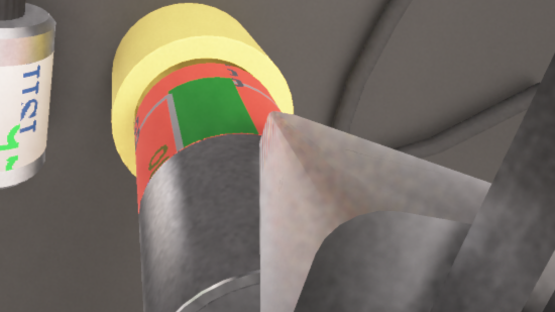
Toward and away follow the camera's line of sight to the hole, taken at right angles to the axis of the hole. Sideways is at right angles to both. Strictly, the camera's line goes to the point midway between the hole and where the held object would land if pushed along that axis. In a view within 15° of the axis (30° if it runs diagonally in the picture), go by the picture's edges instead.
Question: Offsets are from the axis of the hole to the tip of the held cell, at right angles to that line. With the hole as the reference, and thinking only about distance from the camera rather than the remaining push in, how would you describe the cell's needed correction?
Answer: Further from the camera

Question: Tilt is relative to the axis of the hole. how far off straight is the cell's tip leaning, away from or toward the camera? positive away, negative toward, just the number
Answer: -2°
